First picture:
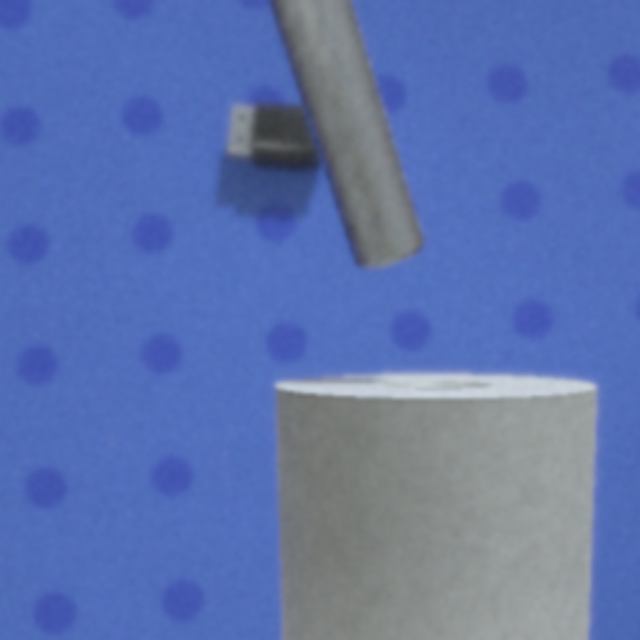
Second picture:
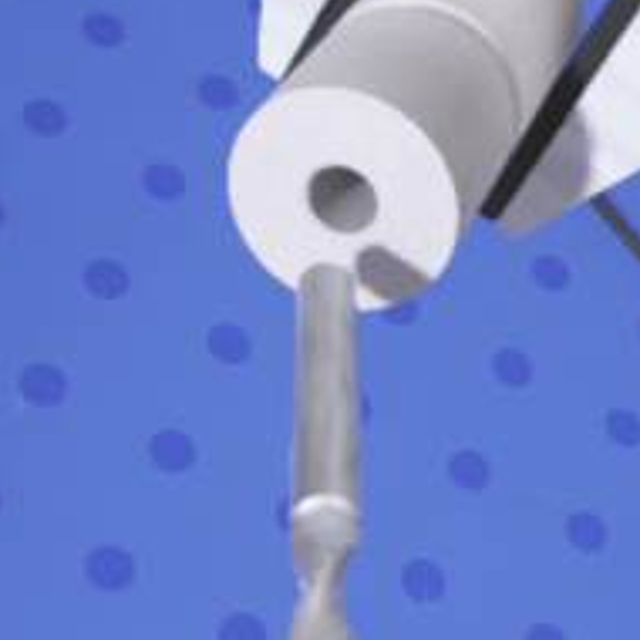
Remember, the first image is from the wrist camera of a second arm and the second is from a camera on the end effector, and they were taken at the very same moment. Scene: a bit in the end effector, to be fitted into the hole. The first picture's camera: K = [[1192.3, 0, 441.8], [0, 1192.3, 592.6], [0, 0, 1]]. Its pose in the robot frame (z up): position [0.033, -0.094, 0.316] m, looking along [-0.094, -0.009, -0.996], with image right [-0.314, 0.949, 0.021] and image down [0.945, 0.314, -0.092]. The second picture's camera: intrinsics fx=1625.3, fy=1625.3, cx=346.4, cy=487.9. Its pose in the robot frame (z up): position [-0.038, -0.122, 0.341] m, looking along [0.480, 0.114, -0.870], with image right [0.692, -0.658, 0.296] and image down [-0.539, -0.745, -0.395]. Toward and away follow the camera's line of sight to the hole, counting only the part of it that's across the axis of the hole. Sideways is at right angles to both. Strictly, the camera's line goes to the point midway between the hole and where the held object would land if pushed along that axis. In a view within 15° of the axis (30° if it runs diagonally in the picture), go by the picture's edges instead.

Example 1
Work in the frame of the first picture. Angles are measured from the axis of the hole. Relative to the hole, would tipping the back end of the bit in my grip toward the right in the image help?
Yes
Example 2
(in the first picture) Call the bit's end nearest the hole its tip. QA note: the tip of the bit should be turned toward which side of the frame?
Left
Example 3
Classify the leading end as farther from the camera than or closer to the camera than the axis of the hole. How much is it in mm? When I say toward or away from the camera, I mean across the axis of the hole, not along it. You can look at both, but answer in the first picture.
Farther, 1.7 mm
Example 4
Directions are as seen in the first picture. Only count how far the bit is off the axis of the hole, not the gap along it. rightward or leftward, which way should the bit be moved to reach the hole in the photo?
rightward
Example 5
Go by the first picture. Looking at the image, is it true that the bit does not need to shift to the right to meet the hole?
No
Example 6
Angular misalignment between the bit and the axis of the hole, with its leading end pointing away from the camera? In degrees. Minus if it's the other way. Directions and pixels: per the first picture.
8
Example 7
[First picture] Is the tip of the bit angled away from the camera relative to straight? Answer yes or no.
yes
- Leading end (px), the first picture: (392, 260)
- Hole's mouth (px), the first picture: (436, 384)
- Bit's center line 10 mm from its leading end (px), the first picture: (320, 33)
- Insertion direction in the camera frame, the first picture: [0.00, 0.97, 0.24]
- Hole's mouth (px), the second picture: (340, 202)
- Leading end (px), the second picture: (326, 284)
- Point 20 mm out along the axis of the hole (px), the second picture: (213, 374)
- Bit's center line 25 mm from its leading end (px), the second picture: (325, 560)
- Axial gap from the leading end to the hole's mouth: 5.5 mm
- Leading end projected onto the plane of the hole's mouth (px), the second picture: (356, 241)
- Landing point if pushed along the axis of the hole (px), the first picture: (392, 381)
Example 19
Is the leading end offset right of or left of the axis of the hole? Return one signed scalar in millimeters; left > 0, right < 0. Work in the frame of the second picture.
-2.2
